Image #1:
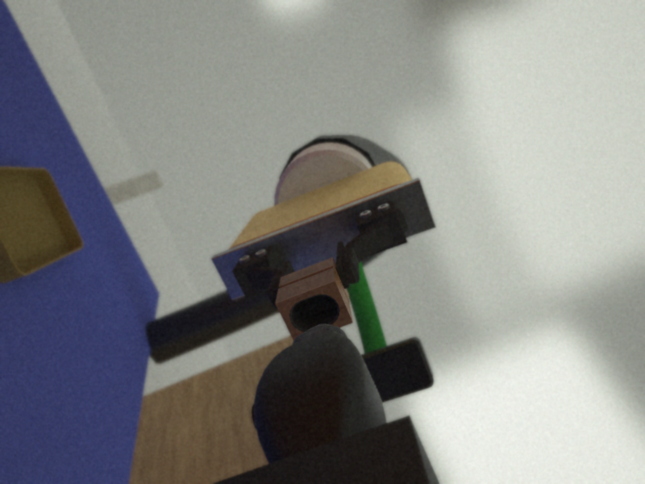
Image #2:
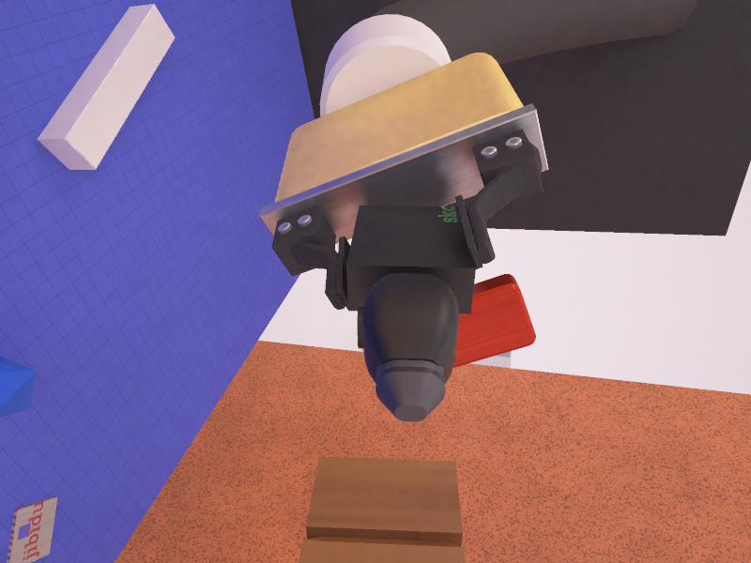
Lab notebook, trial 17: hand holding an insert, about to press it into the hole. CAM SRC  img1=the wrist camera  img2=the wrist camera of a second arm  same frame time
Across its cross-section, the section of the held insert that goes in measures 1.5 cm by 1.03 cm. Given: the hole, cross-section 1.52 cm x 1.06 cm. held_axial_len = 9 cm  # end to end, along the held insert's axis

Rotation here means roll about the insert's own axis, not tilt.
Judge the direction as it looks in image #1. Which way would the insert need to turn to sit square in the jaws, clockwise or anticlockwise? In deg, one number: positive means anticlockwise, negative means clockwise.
-22
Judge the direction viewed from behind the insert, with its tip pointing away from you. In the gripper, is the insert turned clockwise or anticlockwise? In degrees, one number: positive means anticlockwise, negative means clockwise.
22
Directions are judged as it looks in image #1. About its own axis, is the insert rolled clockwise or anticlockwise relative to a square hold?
anticlockwise
